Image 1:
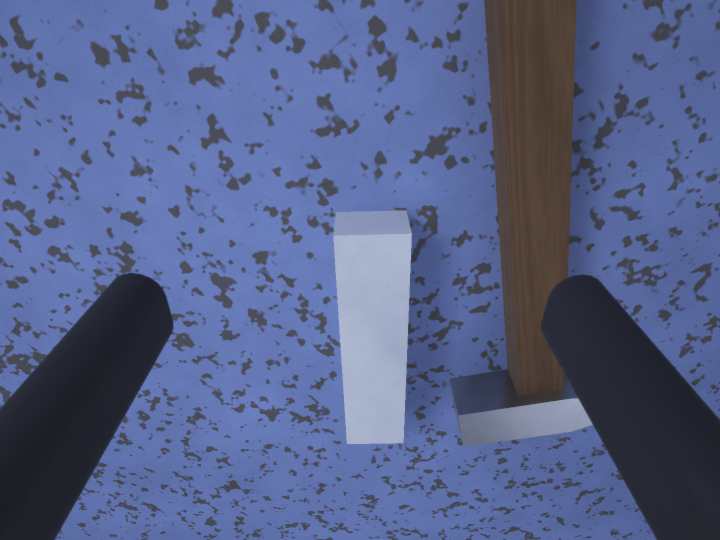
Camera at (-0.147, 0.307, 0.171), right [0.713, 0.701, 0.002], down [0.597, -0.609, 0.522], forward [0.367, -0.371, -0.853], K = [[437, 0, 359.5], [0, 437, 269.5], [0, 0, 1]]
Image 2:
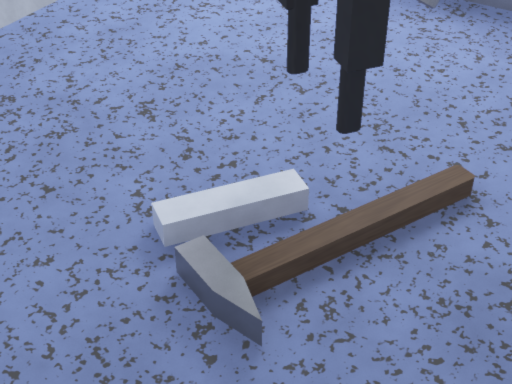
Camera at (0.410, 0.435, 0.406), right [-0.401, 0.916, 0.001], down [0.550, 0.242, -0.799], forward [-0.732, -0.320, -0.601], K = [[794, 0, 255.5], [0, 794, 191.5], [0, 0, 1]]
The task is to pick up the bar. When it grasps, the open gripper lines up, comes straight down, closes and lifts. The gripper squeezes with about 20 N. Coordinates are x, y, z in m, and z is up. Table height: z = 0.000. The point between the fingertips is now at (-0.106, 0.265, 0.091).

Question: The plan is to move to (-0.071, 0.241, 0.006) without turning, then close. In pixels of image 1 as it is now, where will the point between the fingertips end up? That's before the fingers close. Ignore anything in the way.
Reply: (375, 269)

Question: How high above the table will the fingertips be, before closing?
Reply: 0.006 m

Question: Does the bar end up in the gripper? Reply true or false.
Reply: true

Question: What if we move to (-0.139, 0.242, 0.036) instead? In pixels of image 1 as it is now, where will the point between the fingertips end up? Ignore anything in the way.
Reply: (238, 190)

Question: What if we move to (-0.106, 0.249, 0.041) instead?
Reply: (324, 246)

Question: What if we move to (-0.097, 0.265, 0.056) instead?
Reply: (379, 254)

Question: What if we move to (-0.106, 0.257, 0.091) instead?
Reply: (333, 326)

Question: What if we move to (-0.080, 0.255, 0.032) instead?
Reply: (390, 267)

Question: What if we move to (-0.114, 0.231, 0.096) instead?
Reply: (233, 382)
